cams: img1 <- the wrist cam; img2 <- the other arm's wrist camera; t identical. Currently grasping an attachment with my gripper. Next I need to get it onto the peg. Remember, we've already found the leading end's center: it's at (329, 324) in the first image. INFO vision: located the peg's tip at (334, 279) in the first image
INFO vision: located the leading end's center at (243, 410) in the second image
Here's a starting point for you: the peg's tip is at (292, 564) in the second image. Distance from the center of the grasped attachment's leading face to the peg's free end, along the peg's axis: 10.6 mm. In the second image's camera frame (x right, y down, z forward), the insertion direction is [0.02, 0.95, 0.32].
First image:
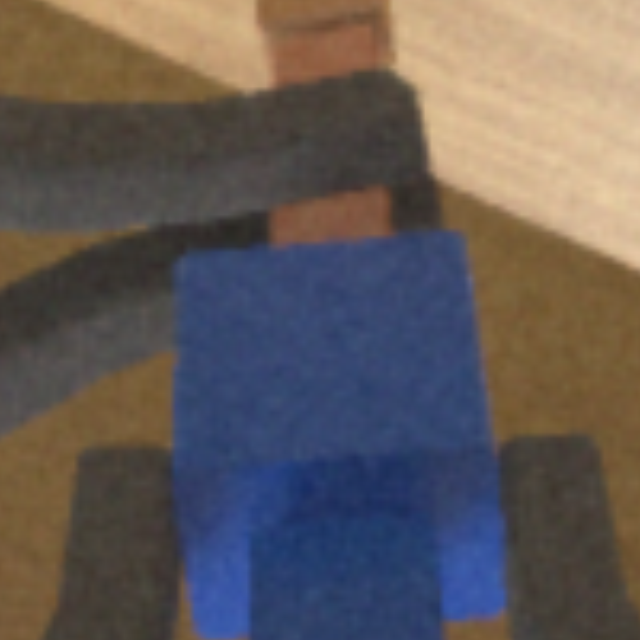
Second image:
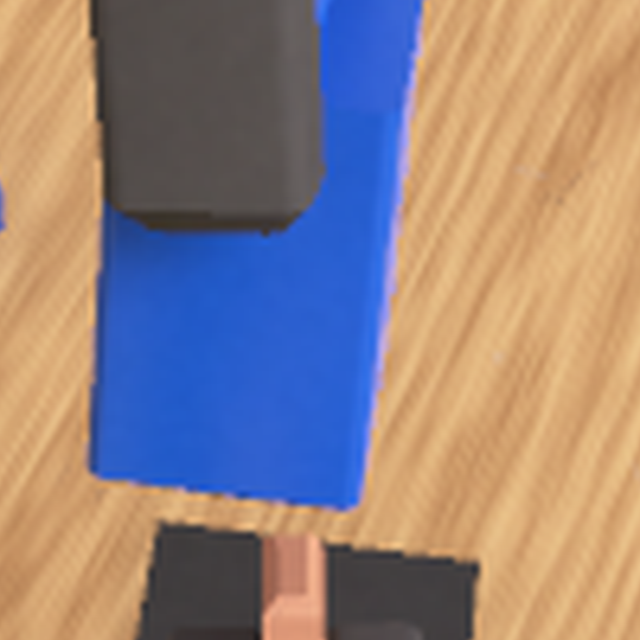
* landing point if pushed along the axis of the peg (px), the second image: (248, 566)
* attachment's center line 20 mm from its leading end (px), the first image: (340, 512)
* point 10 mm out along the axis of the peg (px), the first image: (337, 350)
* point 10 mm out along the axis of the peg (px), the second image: (289, 417)

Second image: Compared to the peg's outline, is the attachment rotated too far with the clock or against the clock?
with

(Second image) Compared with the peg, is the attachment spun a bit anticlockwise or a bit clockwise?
clockwise

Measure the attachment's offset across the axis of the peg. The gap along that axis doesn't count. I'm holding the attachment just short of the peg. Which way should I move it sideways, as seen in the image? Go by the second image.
Right.

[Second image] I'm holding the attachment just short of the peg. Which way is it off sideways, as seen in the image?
Left.

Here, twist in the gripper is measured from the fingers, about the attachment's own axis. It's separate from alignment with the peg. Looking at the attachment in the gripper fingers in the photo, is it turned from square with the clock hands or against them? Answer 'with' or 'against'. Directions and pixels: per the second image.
against

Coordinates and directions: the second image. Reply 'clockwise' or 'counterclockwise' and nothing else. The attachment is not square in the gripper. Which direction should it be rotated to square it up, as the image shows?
clockwise

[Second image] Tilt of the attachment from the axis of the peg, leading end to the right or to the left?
left

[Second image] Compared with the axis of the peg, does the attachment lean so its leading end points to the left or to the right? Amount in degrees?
5.8° left
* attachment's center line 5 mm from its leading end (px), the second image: (250, 332)
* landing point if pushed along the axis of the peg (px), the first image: (326, 250)
